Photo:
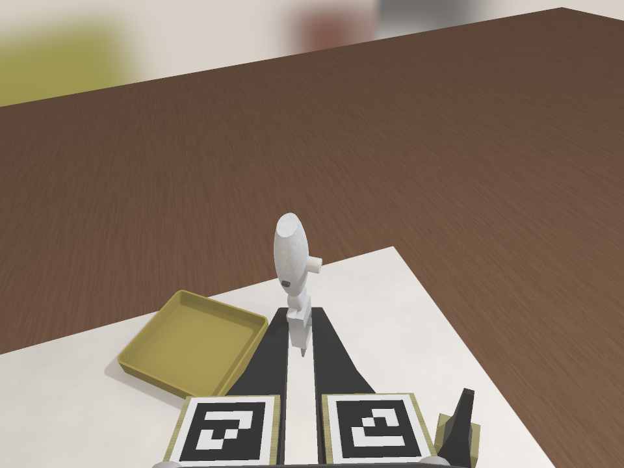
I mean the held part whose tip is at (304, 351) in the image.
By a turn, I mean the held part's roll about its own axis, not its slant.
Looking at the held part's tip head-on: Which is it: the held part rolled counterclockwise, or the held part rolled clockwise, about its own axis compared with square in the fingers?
Counterclockwise
